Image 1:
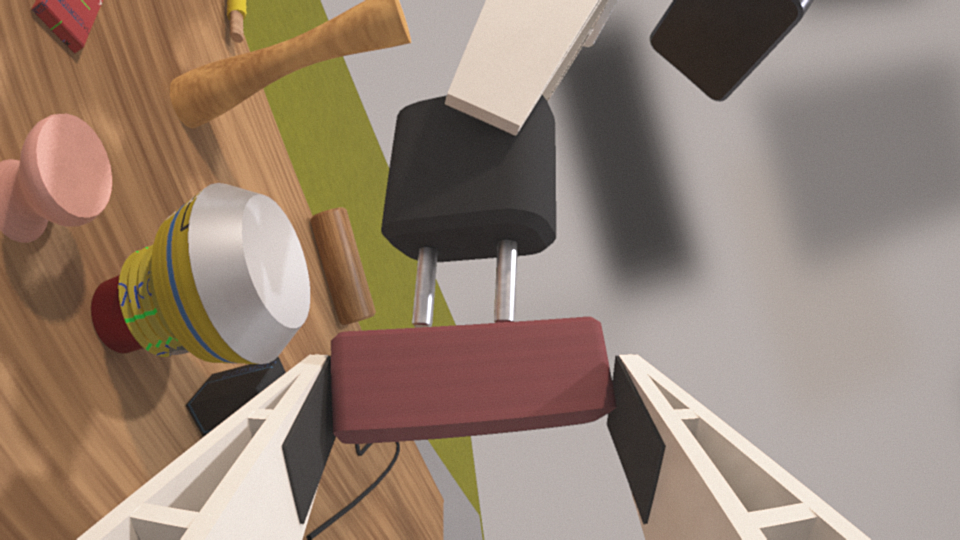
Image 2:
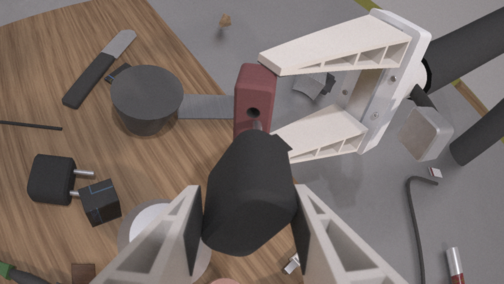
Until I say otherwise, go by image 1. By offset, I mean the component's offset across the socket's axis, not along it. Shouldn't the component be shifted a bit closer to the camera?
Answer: Yes

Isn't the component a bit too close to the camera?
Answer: No

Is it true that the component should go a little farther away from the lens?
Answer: No

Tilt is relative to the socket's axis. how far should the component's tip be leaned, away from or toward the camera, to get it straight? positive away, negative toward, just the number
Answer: -7°

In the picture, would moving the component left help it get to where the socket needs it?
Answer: No

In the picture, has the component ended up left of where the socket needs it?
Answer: Yes

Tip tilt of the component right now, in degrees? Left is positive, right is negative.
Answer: +10°

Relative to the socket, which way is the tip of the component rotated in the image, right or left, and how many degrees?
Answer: Left, 10 degrees
